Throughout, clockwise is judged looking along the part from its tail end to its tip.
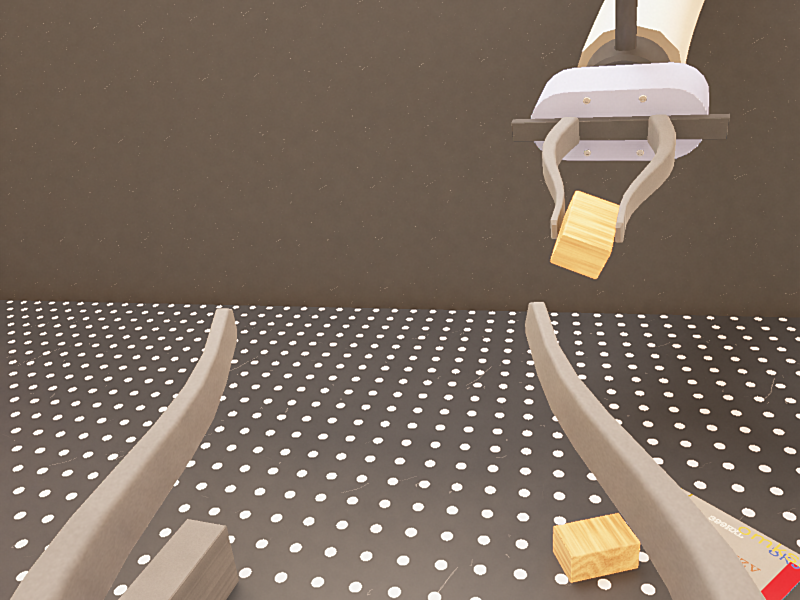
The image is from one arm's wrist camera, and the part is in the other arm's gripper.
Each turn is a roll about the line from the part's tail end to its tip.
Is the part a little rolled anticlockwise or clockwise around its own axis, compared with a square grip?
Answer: anticlockwise
